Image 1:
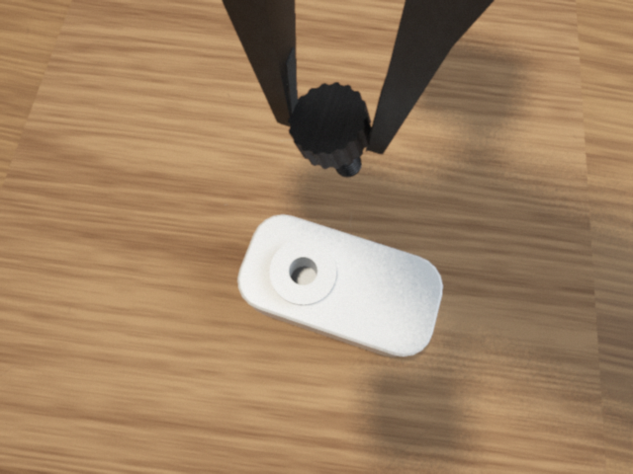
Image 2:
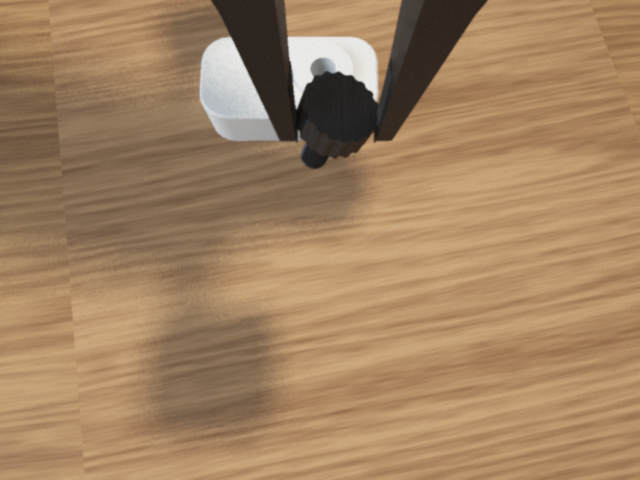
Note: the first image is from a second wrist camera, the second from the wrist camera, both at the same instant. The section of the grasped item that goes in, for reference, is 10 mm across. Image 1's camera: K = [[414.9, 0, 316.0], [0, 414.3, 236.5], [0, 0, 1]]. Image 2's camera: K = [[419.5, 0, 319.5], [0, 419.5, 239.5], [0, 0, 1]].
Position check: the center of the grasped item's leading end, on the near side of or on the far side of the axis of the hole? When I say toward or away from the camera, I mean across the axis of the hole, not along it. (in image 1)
Far side

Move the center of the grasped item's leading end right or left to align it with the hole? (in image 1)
Left

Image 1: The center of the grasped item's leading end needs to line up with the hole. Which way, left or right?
Left

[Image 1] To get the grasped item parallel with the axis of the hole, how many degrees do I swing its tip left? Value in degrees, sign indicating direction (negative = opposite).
17

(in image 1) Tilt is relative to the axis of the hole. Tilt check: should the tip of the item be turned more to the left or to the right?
left
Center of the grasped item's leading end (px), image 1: (348, 165)
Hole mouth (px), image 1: (303, 270)
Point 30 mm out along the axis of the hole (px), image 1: (301, 249)
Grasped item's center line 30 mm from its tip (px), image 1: (328, 121)
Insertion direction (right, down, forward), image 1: [-0.01, 0.29, 0.96]
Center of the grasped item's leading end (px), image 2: (313, 157)
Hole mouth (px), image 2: (323, 68)
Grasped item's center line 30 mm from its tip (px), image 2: (339, 110)
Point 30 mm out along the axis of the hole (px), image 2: (323, 14)
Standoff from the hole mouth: 8 mm
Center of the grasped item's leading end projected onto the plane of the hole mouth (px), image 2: (313, 165)
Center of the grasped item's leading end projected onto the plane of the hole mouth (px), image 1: (347, 174)

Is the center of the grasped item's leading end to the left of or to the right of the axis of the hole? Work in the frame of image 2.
Left

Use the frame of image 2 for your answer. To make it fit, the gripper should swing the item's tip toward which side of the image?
Right
